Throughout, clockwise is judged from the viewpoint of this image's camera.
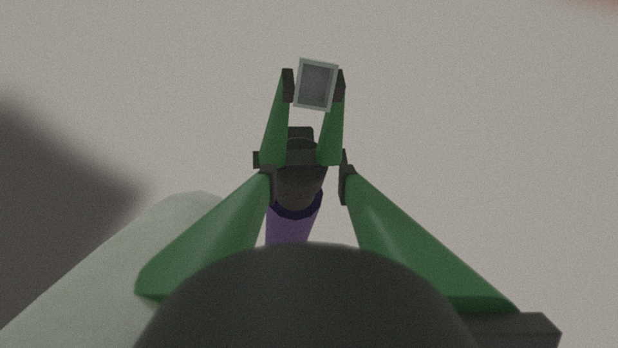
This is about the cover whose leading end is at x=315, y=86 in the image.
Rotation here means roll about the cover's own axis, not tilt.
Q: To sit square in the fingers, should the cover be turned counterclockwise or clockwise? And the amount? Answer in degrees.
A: counterclockwise, 9°
